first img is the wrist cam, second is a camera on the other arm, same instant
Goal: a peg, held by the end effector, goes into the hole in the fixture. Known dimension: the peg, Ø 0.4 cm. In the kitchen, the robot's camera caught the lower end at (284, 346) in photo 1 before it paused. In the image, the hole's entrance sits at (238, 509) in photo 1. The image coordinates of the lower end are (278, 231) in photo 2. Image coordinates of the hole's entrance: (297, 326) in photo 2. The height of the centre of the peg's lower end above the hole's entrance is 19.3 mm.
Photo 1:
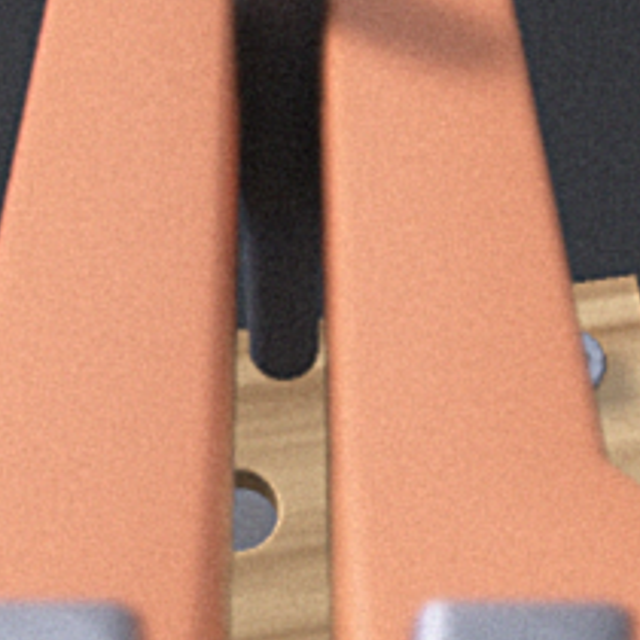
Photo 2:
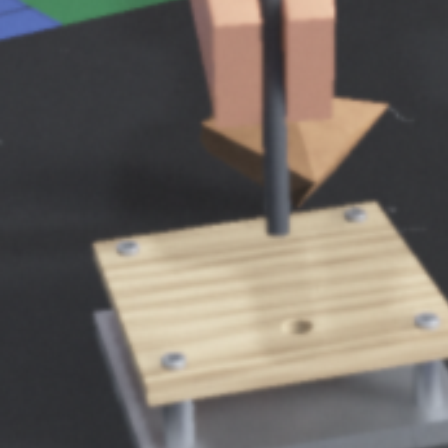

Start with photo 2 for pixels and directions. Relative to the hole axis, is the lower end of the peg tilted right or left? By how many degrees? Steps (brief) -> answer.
Lower end at (278, 231)
30 mm back along its center line: (271, 58)
If it were straight, that would be at (270, 58)
The difference has a component of 1.5 px right
At about 6.44 px/mm, that's 1.5 / 6.44 = 0.2 mm
Its rear end leans asin(0.2 / 30) = 0° that way
So: 0°
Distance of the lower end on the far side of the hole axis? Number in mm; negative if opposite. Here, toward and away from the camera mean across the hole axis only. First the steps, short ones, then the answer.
Photo 2: lower end at (278, 231), hole at (297, 326)
Photo 1: lower end at (284, 346), hole at (238, 509)
Let g be the gap along the axis, d the offset away from photo 2's camera, and s the offset to the right in photo 2
s ≈ -2.5 mm
In photo 2 it looks 15.4 mm out along the axis: 0.88 g + 0.48 d = 15.4
In photo 1 it looks 8.6 mm out along the axis: 0.31 g - 0.94 d + 0.12 s = 8.6
Solving: g = 19.2 mm, d = -3.1 mm
So: -3.1
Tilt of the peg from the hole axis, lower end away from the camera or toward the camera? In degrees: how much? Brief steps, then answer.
Lower end at (278, 231)
30 mm back along its center line: (271, 58)
If it were straight, that would be at (270, 58)
The difference has a component of 0.0 px away from the camera
At about 2.32 px/mm, that's 0.0 / 2.32 = 0.0 mm
Its rear end leans asin(0.0 / 30) = 0° that way
So: 0°
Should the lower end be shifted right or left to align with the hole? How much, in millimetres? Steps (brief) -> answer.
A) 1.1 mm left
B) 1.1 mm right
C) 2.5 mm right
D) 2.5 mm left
Lower end at (278, 231), hole at (297, 326)
Gap along the axis ≈ 19.3 mm
Pushed straight in, it lands at (282, 336)
Its miss has a component of 15.1 px left
Scale that way ≈ 6.0 px/mm
Offset = 15.1 / 6.0 = 2.5 mm
So: C
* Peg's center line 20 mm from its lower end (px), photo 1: (281, 194)
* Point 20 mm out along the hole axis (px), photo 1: (234, 392)
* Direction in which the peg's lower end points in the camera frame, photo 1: [0.01, 0.57, 0.82]
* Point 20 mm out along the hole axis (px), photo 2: (293, 219)
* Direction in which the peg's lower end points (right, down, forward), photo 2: [0.04, 0.90, 0.43]
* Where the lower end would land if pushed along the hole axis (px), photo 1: (283, 463)
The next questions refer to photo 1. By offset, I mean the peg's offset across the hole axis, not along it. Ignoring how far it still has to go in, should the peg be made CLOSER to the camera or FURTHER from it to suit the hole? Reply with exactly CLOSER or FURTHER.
CLOSER
